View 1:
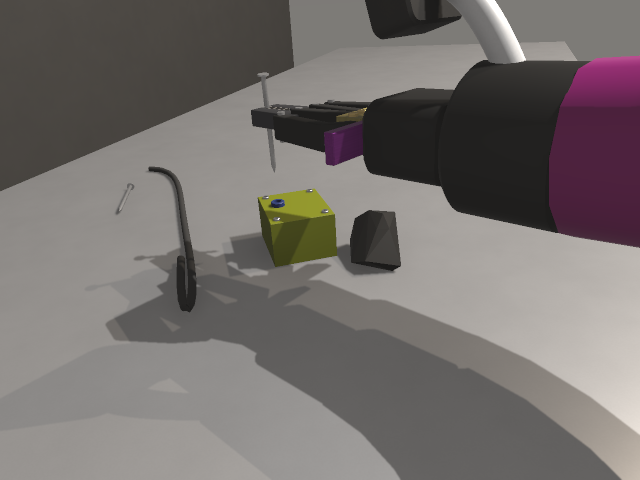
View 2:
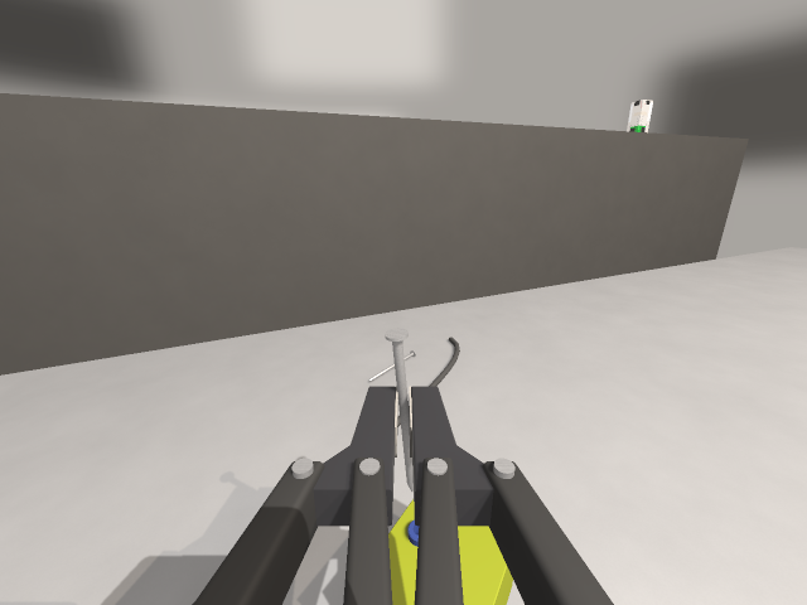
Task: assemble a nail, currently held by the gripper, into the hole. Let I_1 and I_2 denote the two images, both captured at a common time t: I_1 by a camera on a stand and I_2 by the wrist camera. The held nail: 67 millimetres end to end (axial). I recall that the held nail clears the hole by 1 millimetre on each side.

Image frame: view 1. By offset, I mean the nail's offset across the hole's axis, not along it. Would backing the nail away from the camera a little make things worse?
No
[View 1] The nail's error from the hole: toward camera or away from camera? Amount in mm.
Toward camera, 4 mm.
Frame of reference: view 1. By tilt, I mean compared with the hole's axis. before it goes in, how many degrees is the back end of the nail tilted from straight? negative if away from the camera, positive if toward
+4°
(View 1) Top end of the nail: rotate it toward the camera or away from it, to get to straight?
Away
